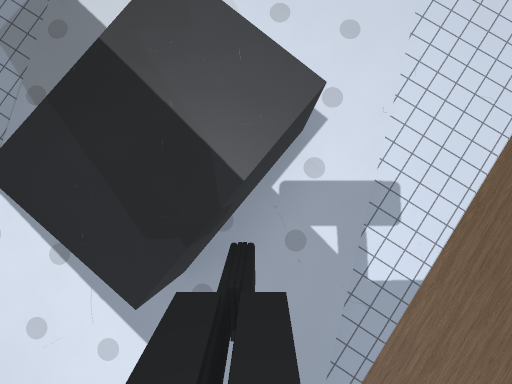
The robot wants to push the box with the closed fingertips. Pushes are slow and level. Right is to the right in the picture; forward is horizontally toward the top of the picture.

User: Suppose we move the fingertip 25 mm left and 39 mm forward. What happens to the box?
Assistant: It slides along with almost no turn.

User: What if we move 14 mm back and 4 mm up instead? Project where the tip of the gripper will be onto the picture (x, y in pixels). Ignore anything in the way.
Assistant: (242, 294)

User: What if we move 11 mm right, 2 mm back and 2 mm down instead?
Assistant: (264, 265)
